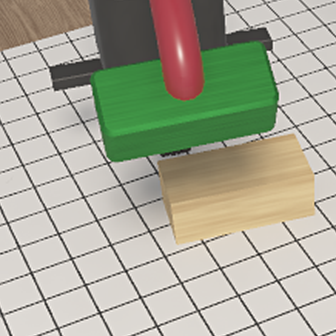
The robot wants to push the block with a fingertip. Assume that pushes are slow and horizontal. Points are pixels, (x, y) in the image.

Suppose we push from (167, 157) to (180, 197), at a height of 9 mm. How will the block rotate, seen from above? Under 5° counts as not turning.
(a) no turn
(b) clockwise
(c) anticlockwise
c
